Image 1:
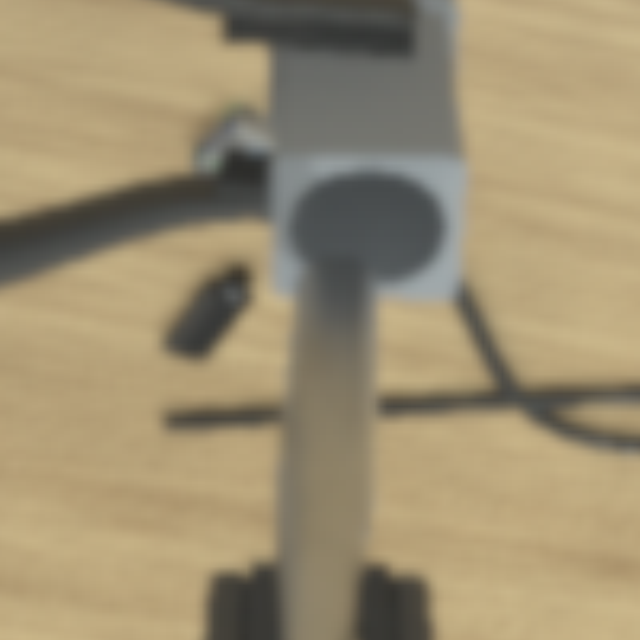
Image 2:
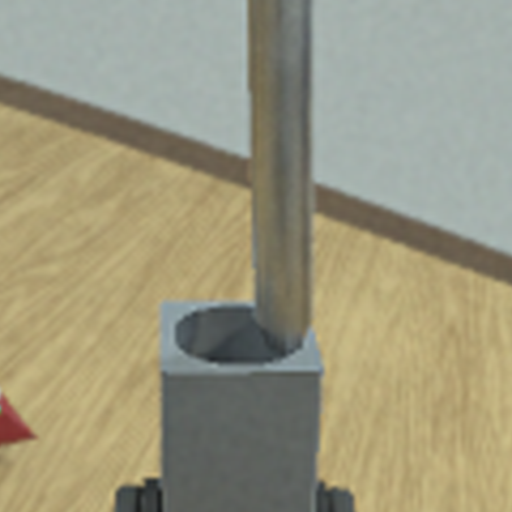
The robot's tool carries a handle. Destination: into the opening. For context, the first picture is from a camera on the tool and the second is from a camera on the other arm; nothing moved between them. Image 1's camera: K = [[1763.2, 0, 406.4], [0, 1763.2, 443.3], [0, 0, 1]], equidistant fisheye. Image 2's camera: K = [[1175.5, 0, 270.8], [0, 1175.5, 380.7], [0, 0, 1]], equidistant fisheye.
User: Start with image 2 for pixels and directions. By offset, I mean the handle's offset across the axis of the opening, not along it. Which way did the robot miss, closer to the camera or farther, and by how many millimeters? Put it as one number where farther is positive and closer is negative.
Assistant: -3 mm
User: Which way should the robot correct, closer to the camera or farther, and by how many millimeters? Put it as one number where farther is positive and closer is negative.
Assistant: +3 mm
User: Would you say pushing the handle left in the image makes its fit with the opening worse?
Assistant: No
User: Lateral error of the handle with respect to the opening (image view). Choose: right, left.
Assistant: Right
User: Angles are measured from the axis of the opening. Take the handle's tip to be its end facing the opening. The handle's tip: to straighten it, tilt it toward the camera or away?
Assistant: Toward, by 2°.
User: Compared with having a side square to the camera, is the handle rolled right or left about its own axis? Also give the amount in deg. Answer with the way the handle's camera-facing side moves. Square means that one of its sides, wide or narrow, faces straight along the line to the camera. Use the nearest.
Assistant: right, 3°
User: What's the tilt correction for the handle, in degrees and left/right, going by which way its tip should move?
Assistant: 3° left
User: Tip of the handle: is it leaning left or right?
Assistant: Right.
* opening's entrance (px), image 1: [367, 229]
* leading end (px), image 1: [337, 270]
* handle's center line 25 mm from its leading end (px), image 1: [329, 403]
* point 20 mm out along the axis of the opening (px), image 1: [371, 339]
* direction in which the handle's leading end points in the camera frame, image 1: [0.00, -0.59, 0.80]
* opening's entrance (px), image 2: [237, 333]
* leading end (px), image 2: [284, 342]
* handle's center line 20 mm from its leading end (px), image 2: [282, 175]
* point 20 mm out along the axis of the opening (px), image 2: [240, 167]
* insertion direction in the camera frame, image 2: [-0.03, 0.90, 0.44]
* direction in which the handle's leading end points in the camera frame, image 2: [0.02, 0.88, 0.48]
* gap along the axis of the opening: 0 mm
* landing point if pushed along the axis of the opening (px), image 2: [284, 344]
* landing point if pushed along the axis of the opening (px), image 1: [337, 269]
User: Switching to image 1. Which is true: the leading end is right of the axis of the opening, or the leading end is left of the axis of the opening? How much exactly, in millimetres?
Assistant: left, 3 mm
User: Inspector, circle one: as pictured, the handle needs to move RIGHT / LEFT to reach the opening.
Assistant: Right
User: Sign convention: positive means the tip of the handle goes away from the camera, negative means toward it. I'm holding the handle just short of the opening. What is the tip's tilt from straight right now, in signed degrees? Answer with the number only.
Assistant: 3
